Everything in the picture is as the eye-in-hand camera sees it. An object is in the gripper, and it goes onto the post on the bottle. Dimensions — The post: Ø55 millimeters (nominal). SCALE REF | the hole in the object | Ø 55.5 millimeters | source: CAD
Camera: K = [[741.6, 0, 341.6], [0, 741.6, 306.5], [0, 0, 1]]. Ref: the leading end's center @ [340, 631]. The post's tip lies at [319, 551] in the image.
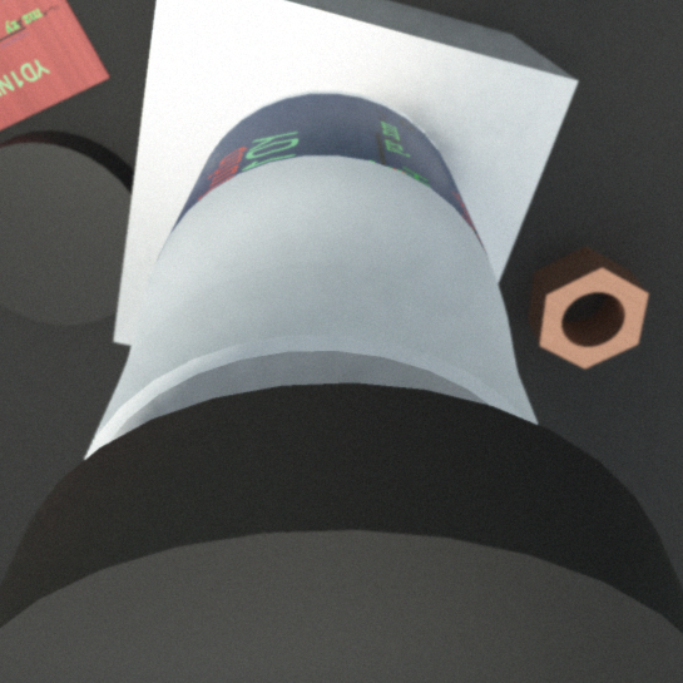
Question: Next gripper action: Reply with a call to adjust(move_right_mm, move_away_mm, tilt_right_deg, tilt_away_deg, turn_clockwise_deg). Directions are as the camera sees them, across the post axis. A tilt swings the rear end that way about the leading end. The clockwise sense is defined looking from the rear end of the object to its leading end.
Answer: adjust(-2.2, 3.5, 1, -4, 0)

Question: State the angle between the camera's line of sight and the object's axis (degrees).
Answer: 56°

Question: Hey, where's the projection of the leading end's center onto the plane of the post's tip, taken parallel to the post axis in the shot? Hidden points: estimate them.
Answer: [339, 528]
